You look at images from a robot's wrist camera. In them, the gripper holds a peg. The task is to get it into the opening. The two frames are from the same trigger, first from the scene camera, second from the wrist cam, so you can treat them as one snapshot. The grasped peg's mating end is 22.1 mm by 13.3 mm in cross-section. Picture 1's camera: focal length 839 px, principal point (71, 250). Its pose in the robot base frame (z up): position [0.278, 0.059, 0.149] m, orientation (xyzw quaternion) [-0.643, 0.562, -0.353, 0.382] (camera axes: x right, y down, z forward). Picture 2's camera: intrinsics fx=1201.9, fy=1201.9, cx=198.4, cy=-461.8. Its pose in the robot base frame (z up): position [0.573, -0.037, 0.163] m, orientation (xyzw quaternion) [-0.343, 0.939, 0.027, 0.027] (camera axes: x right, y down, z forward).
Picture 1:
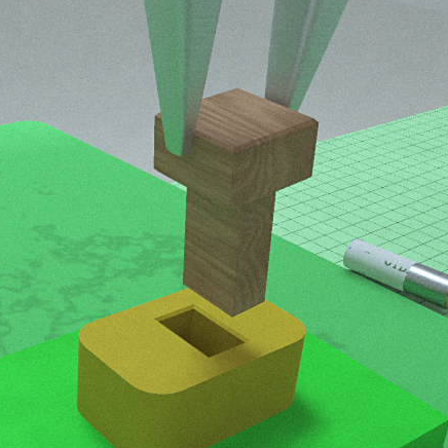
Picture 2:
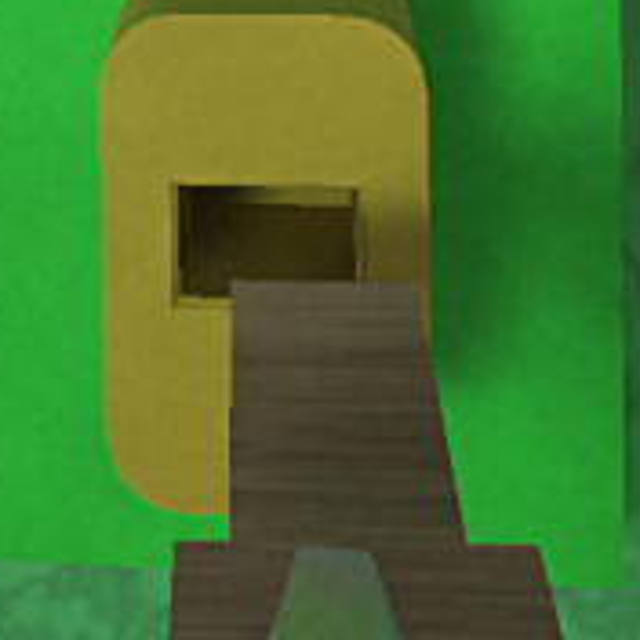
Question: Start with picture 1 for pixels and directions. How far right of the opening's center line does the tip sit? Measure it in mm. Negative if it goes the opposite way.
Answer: 5.4
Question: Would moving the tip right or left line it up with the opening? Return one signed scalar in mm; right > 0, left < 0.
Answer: -5.4
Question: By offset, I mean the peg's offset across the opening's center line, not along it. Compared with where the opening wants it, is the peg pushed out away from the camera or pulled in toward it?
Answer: Pulled in
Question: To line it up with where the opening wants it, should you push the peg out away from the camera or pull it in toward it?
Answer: Push out
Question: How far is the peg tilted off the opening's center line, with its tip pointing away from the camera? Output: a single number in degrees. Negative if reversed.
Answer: 5
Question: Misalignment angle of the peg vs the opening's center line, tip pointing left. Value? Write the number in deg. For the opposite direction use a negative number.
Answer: -2
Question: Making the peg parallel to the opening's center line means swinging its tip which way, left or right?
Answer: Left
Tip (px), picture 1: (222, 292)
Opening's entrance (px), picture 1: (201, 329)
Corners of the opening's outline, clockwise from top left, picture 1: (158, 319), (193, 306), (245, 340), (208, 355)
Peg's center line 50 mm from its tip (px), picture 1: (233, 143)
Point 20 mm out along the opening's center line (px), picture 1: (207, 275)
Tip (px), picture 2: (324, 331)
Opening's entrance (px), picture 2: (268, 247)
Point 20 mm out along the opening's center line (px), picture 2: (266, 352)
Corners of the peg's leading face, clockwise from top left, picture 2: (231, 280), (416, 281), (416, 382), (233, 380)
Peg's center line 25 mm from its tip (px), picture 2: (341, 526)
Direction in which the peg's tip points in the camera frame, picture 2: [0.04, -0.13, 0.99]
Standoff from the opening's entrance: 17.0 mm
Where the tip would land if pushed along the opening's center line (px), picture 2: (319, 244)
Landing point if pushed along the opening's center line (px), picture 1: (217, 339)
